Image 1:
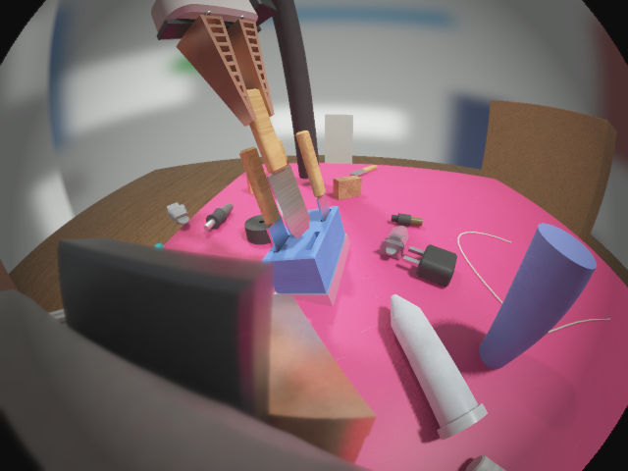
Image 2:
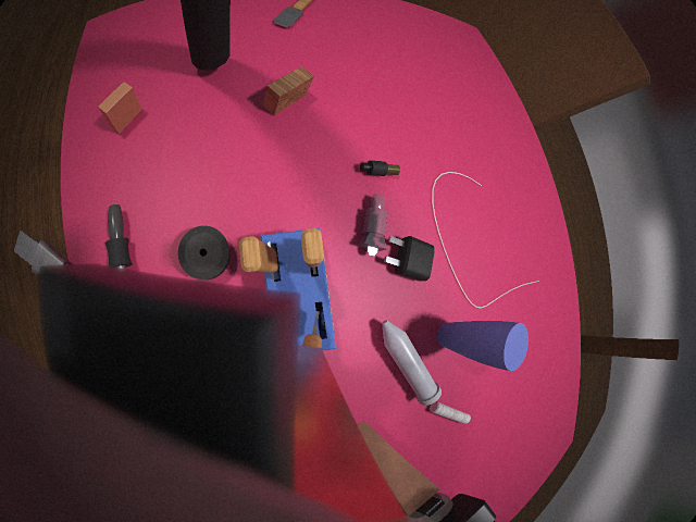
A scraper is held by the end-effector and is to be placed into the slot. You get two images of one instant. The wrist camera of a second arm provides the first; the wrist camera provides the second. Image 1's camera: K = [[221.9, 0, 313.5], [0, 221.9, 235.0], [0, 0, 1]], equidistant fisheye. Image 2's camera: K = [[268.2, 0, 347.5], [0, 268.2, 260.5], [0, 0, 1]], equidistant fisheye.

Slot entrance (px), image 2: (321, 320)
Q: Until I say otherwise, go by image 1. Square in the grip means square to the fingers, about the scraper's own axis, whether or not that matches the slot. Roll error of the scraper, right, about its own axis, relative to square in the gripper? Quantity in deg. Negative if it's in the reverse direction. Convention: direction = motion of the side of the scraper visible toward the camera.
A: -5
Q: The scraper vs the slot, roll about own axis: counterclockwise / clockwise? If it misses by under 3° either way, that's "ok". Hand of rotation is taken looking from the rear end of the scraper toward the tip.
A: Clockwise
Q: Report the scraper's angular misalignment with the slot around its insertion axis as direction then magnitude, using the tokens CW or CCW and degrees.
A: CW 18
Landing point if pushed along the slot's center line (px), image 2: (315, 324)
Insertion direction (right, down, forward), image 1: [0.27, 0.86, 0.43]
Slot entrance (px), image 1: (312, 240)
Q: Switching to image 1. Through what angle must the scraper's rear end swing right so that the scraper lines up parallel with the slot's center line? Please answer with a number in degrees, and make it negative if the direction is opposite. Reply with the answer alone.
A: 3
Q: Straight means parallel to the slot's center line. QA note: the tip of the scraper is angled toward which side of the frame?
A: Right
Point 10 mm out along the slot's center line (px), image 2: (321, 323)
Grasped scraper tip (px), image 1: (303, 233)
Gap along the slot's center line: 8.8 mm
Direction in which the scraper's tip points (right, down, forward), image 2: [-0.08, 0.03, 1.00]
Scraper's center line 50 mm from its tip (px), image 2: (312, 344)
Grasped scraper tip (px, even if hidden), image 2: (315, 326)
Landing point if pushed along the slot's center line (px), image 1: (306, 242)
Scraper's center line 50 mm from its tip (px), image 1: (281, 176)
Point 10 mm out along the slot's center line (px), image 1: (309, 230)
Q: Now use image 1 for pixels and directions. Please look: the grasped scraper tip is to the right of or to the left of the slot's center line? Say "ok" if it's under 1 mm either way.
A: Left
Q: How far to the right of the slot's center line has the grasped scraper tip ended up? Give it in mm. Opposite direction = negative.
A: -5.5
